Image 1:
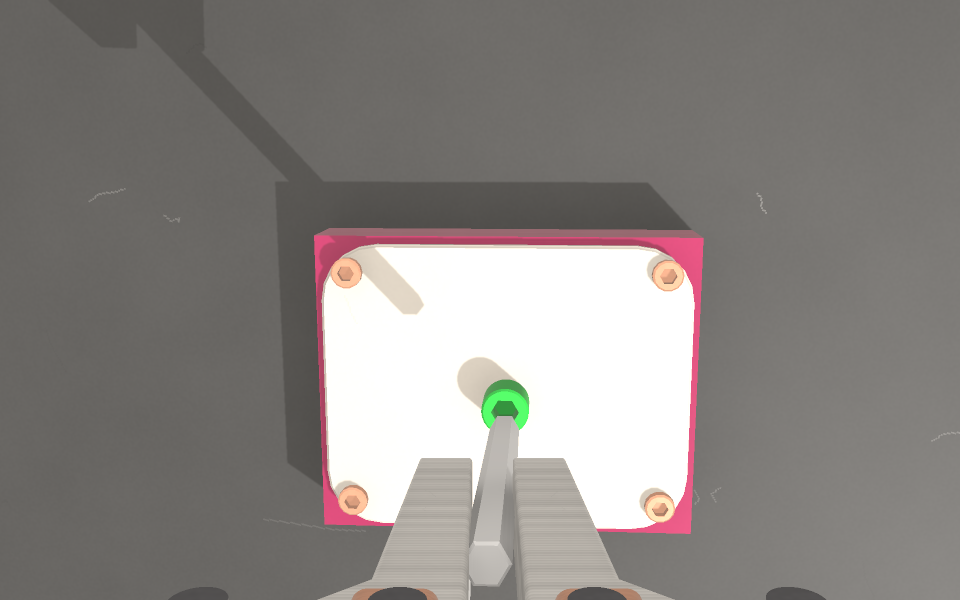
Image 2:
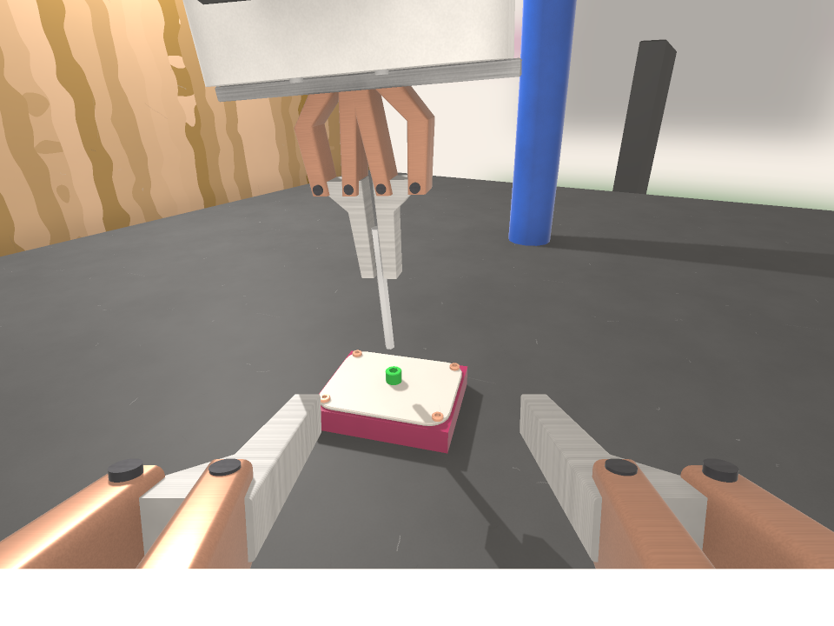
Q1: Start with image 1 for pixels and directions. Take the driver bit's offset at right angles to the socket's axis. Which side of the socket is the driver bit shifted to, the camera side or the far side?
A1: The camera side, 2.7 mm.
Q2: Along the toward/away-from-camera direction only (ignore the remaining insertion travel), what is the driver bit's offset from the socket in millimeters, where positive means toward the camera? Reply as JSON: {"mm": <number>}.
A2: {"mm": 2.7}
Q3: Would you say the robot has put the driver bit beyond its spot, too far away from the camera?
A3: No
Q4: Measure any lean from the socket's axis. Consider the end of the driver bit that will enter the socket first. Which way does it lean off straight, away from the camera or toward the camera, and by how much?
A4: Away from the camera, 8°
